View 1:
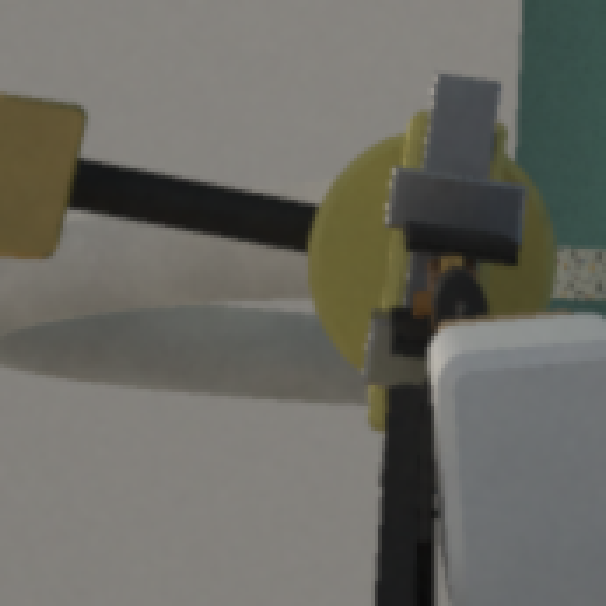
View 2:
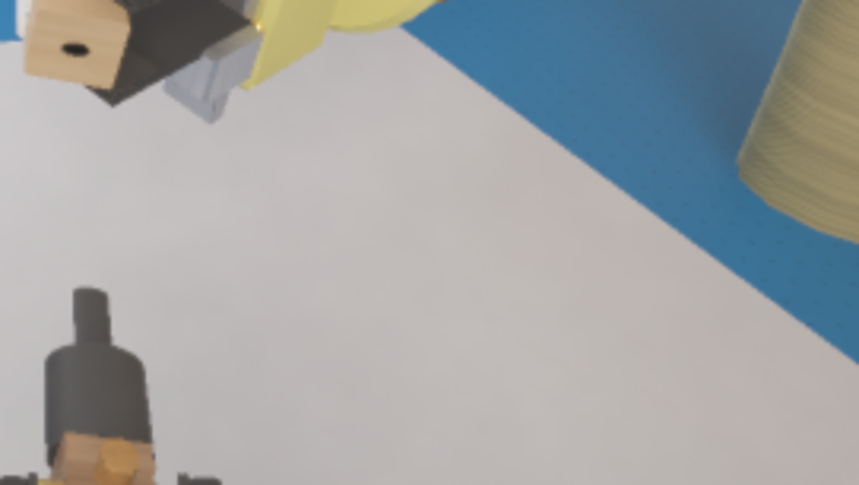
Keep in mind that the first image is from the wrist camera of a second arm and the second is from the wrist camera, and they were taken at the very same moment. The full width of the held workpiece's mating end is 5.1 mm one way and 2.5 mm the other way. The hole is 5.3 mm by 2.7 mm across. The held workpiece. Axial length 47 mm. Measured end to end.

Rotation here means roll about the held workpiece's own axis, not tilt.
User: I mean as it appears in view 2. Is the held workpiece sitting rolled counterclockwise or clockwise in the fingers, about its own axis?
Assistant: clockwise
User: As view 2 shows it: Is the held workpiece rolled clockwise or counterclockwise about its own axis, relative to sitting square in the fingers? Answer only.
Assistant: clockwise
